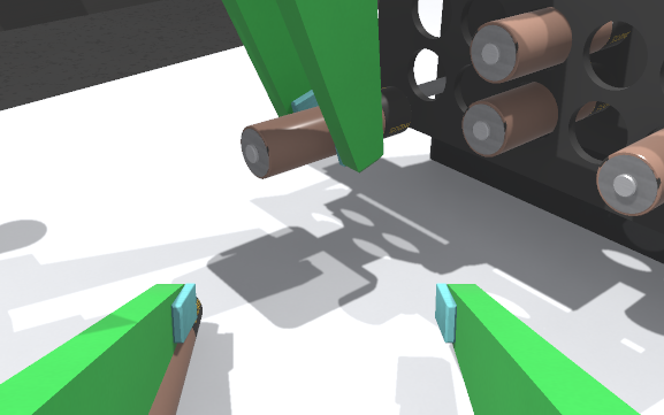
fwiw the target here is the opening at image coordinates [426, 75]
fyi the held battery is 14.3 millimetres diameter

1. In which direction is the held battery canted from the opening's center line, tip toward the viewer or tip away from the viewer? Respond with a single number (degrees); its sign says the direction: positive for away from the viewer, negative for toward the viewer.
-0.9

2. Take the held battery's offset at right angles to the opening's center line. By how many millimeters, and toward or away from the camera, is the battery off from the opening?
3.9 mm away from the camera.

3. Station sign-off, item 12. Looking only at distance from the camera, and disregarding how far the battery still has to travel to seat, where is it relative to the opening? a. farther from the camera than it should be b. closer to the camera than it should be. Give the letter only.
a
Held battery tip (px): (395, 109)
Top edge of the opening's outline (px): (419, 49)
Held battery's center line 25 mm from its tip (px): (330, 129)
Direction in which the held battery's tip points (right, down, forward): [0.78, -0.32, 0.54]
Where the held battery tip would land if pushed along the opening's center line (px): (423, 100)
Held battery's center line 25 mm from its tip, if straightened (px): (331, 130)
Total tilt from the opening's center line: 1.0°
